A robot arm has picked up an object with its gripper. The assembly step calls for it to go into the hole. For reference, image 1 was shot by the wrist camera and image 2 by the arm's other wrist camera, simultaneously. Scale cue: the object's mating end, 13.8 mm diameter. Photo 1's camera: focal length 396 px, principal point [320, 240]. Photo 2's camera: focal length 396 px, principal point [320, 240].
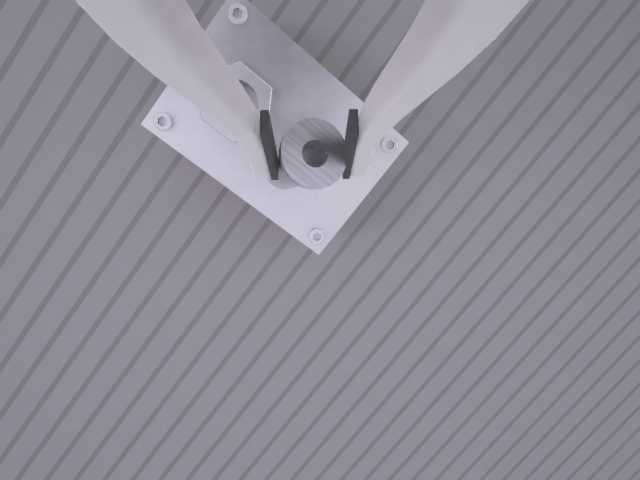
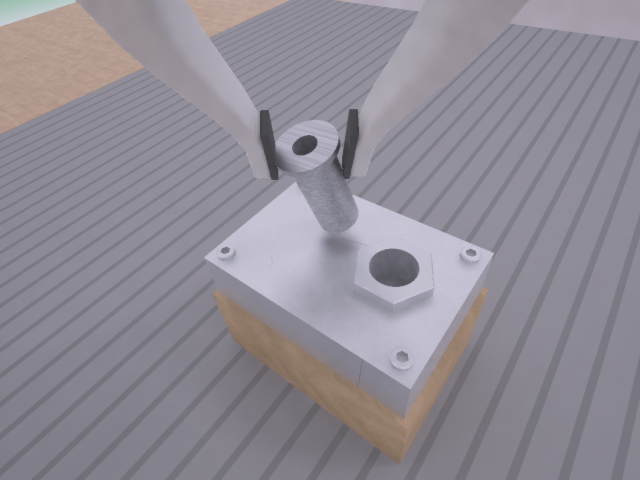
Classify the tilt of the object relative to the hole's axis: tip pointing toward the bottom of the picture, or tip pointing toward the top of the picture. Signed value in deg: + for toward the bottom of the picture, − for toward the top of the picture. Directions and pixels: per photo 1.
11

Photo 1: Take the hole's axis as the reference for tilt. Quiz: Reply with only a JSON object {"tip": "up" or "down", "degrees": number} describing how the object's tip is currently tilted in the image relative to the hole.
{"tip": "down", "degrees": 11}

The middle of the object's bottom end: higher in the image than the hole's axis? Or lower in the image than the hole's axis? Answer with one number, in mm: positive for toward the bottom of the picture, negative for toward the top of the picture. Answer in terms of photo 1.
21.8

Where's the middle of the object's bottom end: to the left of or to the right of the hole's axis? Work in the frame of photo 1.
Right

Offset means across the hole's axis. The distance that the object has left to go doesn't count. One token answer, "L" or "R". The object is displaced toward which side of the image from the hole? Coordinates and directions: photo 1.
R

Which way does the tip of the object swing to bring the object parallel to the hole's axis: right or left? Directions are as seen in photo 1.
Right

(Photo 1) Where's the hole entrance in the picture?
[235, 102]

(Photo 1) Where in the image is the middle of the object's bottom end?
[284, 169]

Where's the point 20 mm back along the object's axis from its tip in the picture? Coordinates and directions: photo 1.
[300, 161]

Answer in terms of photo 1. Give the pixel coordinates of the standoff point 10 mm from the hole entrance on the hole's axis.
[232, 100]

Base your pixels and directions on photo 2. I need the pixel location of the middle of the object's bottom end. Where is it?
[338, 215]

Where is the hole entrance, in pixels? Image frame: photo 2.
[393, 266]

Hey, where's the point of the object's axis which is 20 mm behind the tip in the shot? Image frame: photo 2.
[320, 177]

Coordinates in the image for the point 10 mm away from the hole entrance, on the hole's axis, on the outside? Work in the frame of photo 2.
[395, 244]

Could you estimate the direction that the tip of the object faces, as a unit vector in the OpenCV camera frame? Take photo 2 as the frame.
[0.30, 0.51, 0.81]

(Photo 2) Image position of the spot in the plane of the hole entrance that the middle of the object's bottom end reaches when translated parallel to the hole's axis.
[338, 220]

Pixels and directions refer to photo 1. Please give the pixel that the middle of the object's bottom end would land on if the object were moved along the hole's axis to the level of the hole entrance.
[284, 168]
